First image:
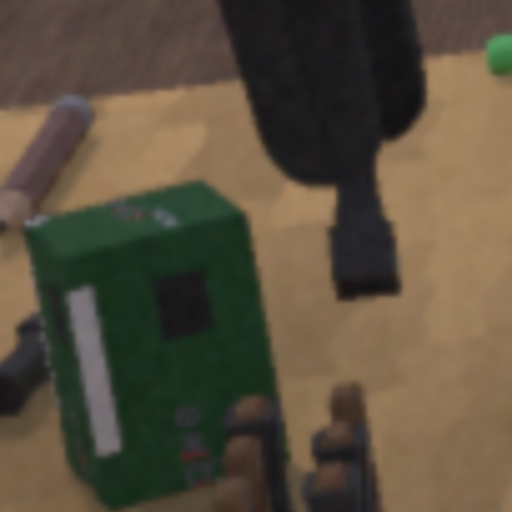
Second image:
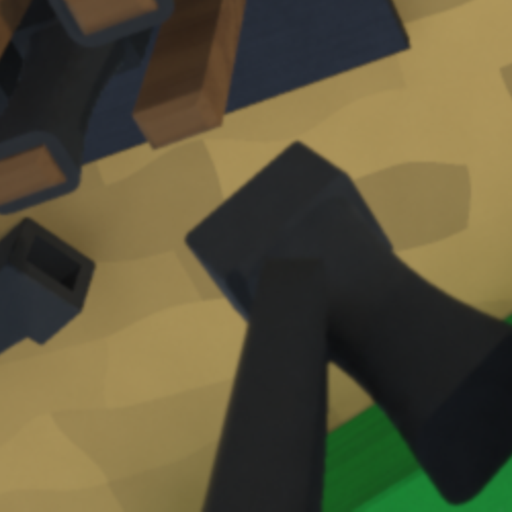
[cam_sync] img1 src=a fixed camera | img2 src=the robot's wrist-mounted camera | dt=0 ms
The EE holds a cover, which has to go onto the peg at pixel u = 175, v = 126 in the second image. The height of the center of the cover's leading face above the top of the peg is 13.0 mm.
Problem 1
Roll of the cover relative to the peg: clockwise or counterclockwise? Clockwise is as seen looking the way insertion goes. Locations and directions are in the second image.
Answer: counterclockwise

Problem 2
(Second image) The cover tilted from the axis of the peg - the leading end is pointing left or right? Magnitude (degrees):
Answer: left, 28 degrees

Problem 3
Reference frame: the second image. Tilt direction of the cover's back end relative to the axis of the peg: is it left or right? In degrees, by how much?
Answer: right, 28 degrees

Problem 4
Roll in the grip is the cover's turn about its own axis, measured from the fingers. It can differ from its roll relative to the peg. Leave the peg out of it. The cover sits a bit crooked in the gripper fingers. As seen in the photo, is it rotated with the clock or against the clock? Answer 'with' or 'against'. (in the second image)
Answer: against

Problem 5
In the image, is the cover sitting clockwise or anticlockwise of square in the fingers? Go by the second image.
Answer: anticlockwise

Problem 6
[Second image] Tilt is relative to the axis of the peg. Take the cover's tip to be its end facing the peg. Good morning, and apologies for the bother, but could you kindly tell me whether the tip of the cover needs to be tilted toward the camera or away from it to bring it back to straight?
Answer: Toward

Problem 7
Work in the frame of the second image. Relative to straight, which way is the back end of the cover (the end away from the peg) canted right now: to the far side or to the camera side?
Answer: Camera side

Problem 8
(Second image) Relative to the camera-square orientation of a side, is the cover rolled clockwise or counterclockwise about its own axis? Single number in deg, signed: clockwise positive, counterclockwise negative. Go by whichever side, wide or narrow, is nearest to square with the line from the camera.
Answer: 12

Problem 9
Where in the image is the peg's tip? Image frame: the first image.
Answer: (344, 389)

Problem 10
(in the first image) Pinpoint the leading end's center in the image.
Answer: (367, 287)

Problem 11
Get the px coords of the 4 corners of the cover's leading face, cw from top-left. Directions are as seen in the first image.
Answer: (331, 280), (397, 272), (402, 294), (337, 302)

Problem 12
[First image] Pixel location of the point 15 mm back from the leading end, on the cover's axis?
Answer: (358, 195)

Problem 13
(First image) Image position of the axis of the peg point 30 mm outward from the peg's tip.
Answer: (312, 204)

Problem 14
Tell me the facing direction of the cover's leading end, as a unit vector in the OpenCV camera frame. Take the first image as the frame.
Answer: [0.15, 0.93, -0.32]

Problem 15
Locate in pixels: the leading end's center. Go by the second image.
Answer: (267, 224)

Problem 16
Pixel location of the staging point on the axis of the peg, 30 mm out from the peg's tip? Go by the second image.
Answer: (114, 366)

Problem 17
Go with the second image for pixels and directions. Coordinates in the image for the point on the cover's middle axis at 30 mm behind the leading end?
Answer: (469, 398)

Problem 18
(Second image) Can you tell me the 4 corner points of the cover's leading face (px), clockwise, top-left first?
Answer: (180, 236), (297, 136), (346, 213), (237, 313)

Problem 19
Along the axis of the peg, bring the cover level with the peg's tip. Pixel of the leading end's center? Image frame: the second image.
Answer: (276, 137)

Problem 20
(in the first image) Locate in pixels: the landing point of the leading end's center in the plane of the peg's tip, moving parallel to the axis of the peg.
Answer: (380, 366)

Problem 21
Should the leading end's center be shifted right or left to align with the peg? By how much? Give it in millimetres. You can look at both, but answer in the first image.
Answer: left, 6.0 mm

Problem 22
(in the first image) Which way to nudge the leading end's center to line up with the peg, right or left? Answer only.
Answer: left

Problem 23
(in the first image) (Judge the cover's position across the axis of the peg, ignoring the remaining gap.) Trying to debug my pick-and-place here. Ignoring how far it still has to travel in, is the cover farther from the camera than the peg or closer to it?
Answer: Farther

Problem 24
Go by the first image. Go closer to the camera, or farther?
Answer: Closer.
